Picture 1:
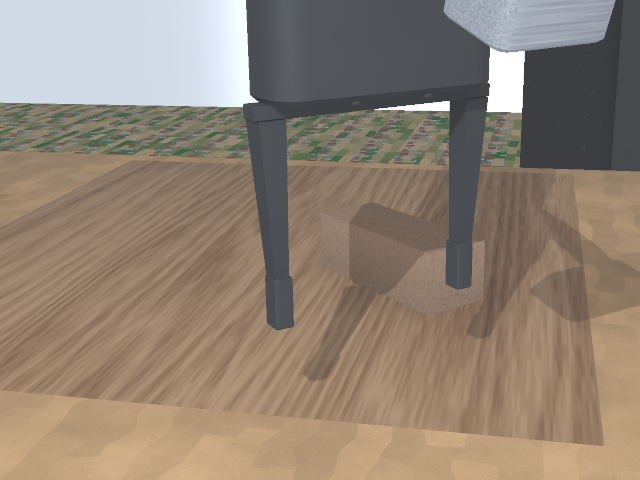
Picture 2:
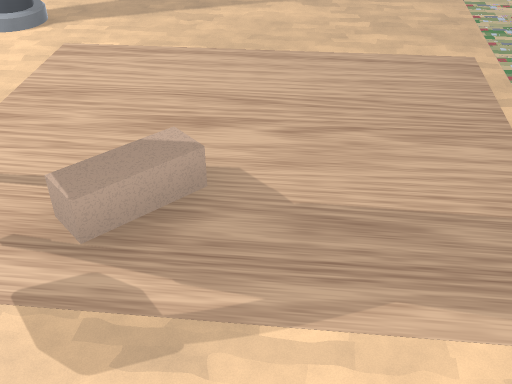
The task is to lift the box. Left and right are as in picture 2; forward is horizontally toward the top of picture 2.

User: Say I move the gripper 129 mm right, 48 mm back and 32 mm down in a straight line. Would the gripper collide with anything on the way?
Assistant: No
